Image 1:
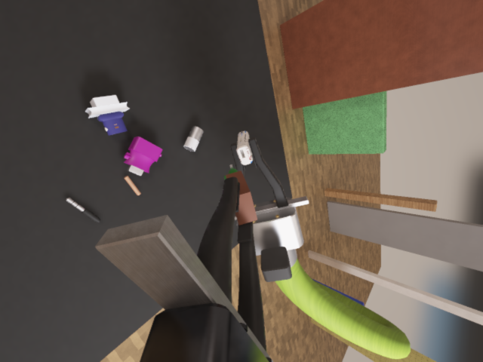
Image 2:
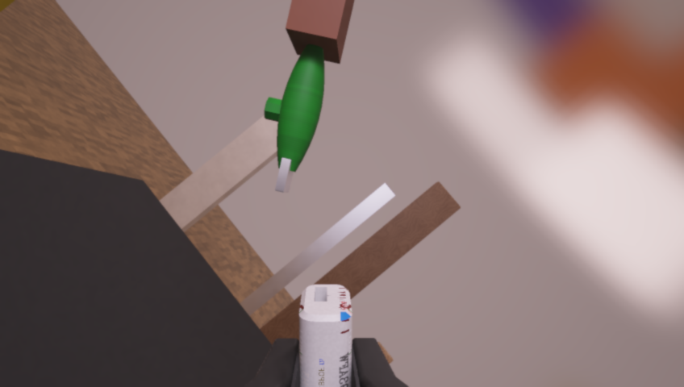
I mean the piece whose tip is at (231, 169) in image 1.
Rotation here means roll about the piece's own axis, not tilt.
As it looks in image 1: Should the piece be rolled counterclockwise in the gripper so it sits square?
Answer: Yes
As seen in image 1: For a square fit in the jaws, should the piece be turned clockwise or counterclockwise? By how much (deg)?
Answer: Counterclockwise, 6°
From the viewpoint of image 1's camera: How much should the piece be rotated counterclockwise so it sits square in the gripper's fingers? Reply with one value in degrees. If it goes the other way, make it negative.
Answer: 6
